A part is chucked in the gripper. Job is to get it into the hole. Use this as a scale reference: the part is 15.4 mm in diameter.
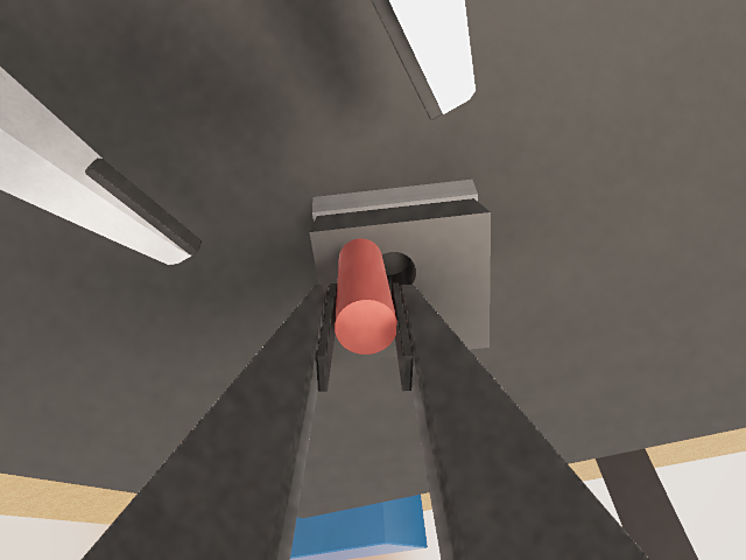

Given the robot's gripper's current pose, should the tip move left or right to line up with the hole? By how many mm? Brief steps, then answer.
Tip at (360, 259), hole at (393, 273)
Gap along the axis ≈ 0.4 mm
Pushed straight in, it lands at (360, 258)
Its miss has a component of 31.5 px left
Scale that way ≈ 2.78 px/mm
Offset = 31.5 / 2.78 = 11.3 mm
=> Right, 11.3 mm
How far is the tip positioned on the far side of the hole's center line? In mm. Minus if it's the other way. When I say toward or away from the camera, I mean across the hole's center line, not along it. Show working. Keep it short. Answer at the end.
Tip at (360, 259), hole at (393, 273)
Gap along the axis ≈ 0.4 mm
Pushed straight in, it lands at (360, 258)
Its miss has a component of 17.4 px closer to the camera
Scale that way ≈ 2.59 px/mm
Offset = 17.4 / 2.59 = 6.7 mm
=> -6.7
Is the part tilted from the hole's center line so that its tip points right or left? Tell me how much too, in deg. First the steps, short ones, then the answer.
Tip at (360, 259)
30 mm back along its center line: (363, 296)
If it were straight, that would be at (359, 295)
The difference has a component of 3.9 px right
At about 3.5 px/mm, that's 3.9 / 3.5 = 1.1 mm
Its back end leans asin(1.1 / 30) = 2° that way, so its tip points left
=> Left, 2°
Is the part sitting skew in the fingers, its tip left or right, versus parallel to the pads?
Left
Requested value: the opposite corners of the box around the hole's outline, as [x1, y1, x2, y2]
[370, 251, 416, 294]
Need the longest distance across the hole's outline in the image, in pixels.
46 px
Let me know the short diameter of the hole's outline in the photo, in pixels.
42 px
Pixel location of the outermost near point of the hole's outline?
(391, 251)
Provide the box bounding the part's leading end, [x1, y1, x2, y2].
[338, 238, 382, 279]
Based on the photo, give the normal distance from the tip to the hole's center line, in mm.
13.2 mm
